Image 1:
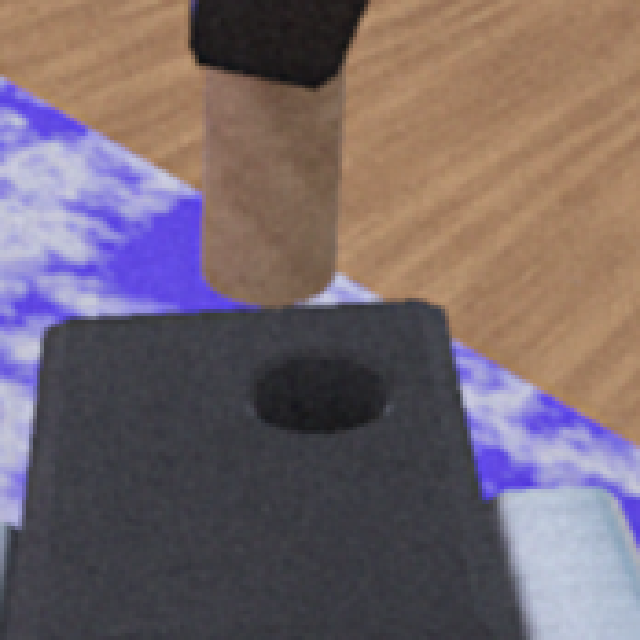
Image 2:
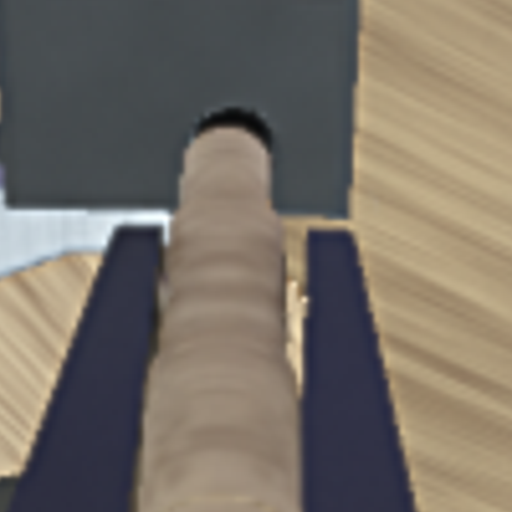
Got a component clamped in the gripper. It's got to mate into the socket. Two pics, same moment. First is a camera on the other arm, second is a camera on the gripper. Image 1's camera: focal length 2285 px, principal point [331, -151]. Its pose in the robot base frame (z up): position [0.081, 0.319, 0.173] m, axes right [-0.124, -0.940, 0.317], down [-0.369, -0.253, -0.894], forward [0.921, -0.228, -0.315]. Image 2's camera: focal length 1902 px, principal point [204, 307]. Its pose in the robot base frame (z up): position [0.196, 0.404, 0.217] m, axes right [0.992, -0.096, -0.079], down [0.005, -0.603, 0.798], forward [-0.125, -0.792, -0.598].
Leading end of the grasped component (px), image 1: [268, 275]
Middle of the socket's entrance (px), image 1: [319, 389]
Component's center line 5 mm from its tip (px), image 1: [271, 184]
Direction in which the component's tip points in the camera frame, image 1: [-0.04, 0.96, 0.29]
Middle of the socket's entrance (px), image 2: [232, 148]
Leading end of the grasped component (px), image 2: [226, 162]
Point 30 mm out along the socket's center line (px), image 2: [211, 350]
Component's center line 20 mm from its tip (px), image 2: [223, 314]
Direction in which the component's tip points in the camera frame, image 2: [0.02, -0.61, 0.80]
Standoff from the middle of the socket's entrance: 7 mm
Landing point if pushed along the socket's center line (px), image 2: [231, 122]
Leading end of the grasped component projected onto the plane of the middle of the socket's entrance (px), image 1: [273, 394]

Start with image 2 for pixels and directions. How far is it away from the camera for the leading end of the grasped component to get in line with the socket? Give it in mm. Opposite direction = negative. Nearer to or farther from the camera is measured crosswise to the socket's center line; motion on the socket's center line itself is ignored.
2

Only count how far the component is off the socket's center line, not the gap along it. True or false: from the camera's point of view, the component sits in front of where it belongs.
True

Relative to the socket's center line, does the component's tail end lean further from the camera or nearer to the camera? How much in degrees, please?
3.9° further

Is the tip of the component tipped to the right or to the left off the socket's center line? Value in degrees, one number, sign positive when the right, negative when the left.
-2.8

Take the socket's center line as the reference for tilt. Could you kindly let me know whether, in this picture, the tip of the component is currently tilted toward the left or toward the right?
The tip is tilted toward the left.

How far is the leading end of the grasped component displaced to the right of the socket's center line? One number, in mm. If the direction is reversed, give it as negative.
0

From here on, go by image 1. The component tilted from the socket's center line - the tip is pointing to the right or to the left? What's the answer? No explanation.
Left

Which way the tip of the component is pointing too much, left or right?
It points too much to the left.
